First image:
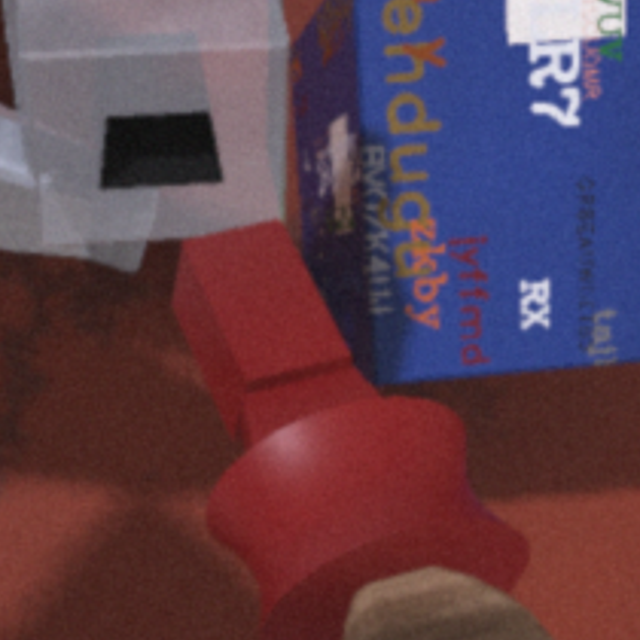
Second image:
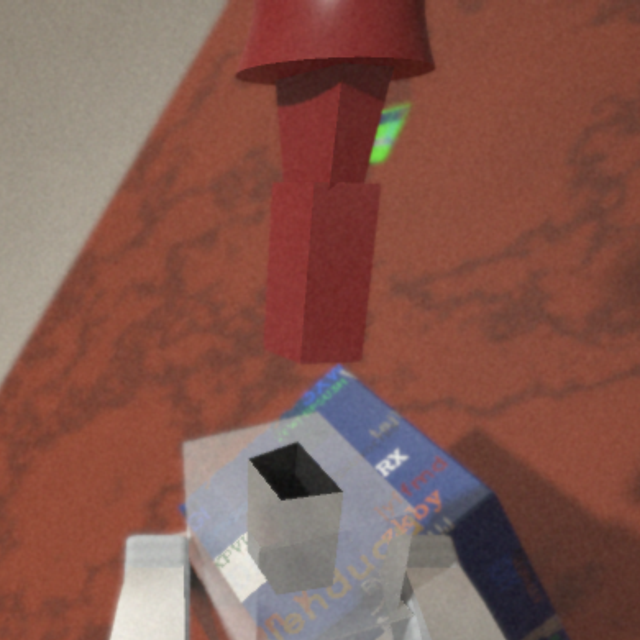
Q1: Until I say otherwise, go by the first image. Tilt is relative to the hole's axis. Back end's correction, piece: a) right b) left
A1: b
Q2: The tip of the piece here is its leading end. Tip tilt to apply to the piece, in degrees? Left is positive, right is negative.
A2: -12°
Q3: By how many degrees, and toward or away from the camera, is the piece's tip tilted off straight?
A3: 9 degrees, toward the camera.
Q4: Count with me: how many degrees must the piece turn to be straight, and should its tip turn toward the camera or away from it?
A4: 9 degrees, away from the camera.
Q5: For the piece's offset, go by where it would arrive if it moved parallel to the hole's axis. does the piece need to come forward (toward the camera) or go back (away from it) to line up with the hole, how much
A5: forward, 4.4 mm
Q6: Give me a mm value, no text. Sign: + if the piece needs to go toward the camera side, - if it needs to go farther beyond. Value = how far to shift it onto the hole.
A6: 4.4
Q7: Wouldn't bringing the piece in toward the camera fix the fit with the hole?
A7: Yes
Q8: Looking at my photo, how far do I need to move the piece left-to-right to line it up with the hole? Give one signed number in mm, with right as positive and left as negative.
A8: -4.7 mm
